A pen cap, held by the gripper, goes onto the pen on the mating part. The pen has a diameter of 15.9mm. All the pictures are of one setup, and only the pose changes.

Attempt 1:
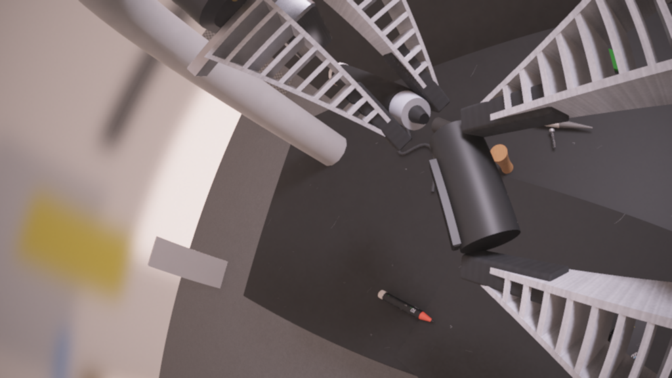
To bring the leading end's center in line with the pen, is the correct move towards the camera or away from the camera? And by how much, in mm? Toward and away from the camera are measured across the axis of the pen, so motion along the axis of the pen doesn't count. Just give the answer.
5.0 mm towards
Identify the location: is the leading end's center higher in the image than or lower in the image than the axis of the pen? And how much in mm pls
0.2 mm lower
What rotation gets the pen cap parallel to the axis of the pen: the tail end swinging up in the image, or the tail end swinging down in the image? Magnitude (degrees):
30 deg up
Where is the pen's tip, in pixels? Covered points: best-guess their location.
(424, 118)
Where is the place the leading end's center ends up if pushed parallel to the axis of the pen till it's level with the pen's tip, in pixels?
(432, 124)
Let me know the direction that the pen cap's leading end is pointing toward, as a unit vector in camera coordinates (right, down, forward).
[-0.10, -0.87, 0.49]
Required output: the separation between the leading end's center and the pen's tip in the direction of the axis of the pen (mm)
15.4

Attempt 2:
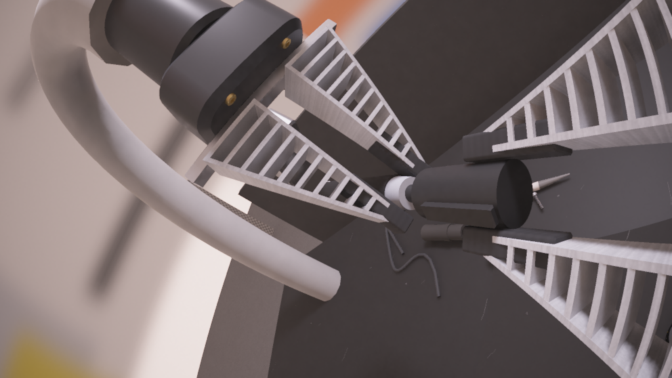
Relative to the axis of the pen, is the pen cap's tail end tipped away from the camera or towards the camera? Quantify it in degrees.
0 deg
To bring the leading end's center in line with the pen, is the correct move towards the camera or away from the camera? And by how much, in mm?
0.0 mm
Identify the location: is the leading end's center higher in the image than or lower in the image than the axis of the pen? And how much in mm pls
0.0 mm
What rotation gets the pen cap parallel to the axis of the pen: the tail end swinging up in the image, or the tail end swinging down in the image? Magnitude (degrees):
0 deg
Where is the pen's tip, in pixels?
(421, 193)
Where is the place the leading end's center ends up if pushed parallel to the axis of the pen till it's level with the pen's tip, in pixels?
(421, 193)
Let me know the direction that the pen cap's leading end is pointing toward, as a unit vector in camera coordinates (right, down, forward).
[-0.35, 0.01, 0.94]
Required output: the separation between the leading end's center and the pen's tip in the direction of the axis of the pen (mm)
6.3

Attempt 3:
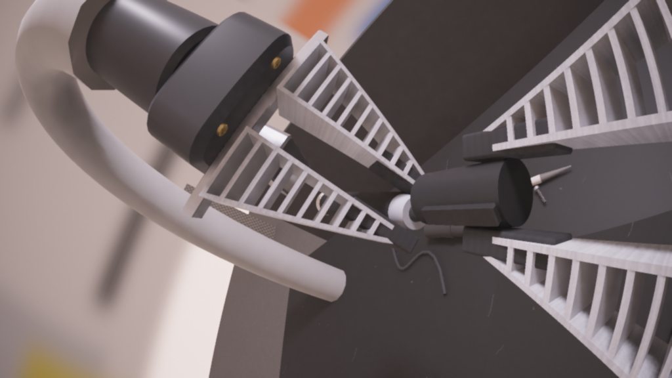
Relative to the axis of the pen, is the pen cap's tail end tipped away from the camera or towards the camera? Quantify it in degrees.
1 deg away
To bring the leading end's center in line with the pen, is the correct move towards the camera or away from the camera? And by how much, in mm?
0.9 mm away
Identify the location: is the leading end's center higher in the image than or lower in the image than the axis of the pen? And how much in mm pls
6.1 mm higher
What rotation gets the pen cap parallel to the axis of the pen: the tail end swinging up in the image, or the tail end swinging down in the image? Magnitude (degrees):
4 deg down
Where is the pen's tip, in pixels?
(426, 214)
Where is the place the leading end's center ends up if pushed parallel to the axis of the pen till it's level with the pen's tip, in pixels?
(425, 198)
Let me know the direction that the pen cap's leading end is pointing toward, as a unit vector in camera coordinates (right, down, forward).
[-0.37, 0.08, 0.93]
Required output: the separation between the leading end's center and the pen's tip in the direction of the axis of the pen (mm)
2.8

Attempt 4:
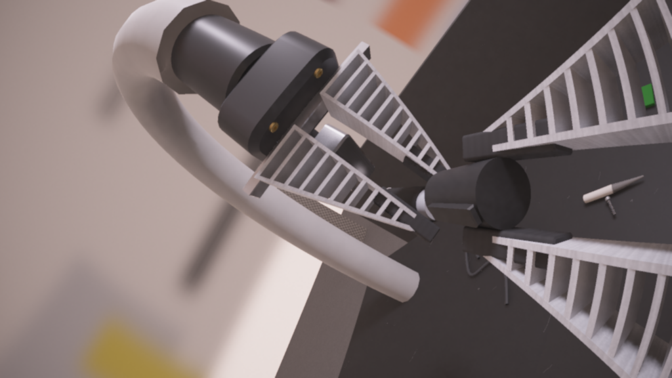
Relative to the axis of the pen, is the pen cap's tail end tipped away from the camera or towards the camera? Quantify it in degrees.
1 deg away
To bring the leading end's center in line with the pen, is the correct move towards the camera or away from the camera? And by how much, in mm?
2.5 mm away
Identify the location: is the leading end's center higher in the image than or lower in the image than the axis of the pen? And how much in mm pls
4.3 mm higher
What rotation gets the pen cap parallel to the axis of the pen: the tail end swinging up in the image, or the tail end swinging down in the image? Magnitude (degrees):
1 deg down
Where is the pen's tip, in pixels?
(444, 205)
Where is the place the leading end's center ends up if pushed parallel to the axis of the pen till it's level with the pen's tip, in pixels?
(440, 195)
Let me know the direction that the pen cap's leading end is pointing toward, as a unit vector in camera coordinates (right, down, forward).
[-0.04, 0.04, 1.00]
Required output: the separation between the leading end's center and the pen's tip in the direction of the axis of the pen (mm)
7.2

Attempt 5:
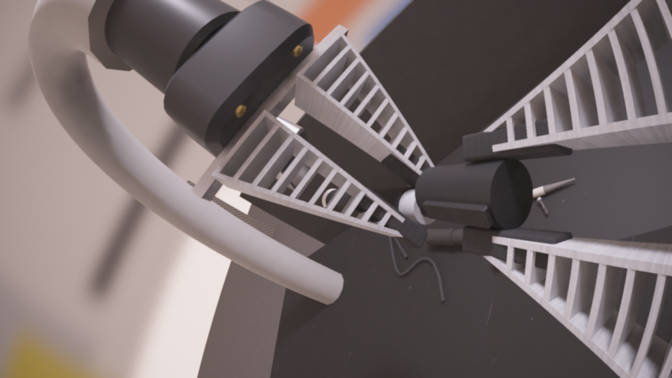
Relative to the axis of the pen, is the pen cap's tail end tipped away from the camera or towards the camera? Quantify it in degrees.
5 deg towards
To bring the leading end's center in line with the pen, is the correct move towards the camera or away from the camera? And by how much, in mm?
2.1 mm away
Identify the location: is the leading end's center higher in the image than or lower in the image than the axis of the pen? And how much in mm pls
6.6 mm higher
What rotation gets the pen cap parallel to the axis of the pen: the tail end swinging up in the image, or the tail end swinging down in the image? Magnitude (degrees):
1 deg up
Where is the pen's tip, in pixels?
(437, 208)
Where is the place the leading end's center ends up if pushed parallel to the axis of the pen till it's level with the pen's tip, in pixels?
(433, 192)
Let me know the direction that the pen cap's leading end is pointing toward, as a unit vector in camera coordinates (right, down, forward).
[-0.26, -0.01, 0.97]
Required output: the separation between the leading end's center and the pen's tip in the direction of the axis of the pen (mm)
1.1
